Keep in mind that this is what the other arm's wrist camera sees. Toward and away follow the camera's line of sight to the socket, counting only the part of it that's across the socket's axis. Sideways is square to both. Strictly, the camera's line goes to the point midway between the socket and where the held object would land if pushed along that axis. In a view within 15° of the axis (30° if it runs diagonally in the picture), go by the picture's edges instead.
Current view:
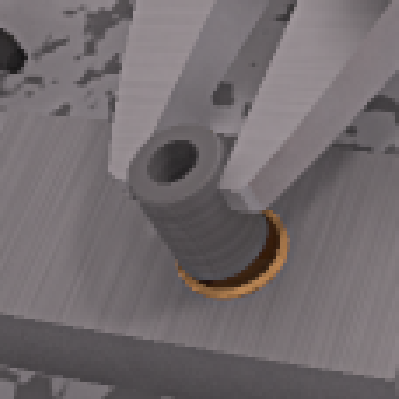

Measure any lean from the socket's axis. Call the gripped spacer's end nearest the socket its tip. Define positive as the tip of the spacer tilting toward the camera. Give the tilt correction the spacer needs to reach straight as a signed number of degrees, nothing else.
-6

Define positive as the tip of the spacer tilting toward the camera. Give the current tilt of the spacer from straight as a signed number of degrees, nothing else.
6

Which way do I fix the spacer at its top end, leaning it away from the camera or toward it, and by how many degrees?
Toward the camera, 6°

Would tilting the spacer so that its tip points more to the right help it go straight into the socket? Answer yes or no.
no

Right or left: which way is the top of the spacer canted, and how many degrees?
Left, 7 degrees

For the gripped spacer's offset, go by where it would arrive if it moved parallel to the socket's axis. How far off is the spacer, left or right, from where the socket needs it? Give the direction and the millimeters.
1 mm left

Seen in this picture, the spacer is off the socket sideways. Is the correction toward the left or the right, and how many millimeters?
Toward the right, 1 mm
